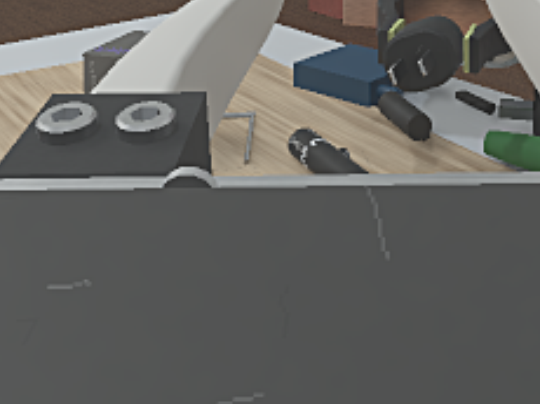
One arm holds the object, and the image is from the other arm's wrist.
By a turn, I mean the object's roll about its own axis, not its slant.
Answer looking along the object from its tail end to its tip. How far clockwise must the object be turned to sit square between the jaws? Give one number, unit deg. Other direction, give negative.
-22
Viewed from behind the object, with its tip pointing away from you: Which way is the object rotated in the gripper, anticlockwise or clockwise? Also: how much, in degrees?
22° clockwise
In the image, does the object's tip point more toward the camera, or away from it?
Toward
